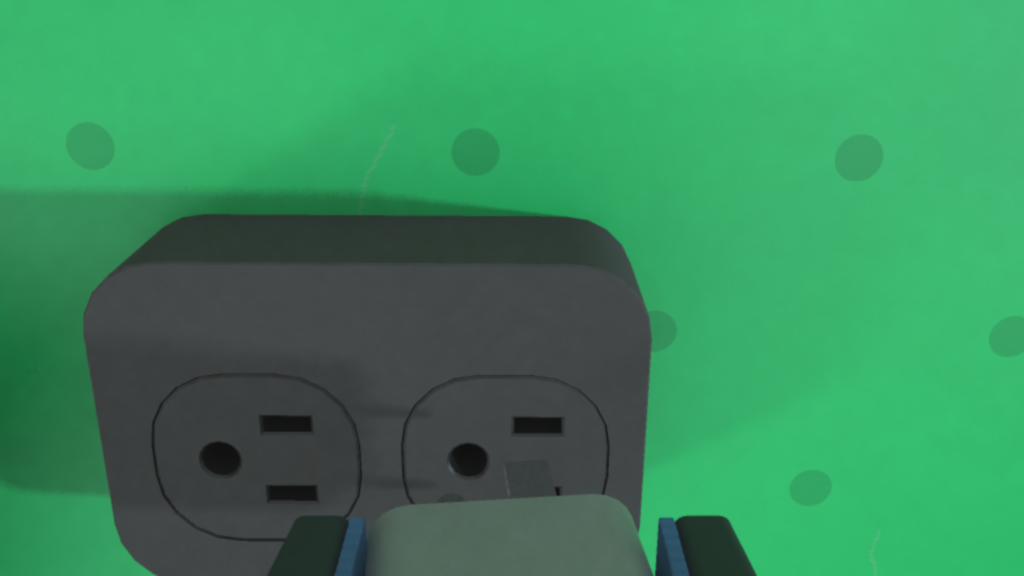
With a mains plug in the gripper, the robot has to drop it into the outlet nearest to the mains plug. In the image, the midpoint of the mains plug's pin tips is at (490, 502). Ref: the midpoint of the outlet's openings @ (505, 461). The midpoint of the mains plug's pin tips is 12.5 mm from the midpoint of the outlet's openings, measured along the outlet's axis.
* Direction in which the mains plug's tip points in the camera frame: [-0.10, -0.37, 0.92]
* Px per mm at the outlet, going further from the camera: 5.4
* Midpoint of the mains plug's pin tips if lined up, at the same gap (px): (504, 506)
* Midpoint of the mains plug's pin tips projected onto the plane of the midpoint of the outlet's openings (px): (492, 458)
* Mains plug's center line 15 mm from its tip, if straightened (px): (488, 566)
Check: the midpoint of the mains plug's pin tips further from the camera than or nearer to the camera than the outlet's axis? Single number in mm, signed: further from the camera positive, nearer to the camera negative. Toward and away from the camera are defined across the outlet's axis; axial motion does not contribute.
-0.6
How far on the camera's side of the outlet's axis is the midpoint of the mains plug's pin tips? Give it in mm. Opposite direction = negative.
0.6
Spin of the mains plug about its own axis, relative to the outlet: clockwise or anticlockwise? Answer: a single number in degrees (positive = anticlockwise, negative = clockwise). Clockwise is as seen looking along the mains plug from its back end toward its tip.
0
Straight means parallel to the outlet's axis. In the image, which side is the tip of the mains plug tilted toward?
Left
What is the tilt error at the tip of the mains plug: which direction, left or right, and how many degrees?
Left, 6°
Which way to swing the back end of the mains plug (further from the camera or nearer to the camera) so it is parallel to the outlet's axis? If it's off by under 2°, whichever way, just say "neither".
neither
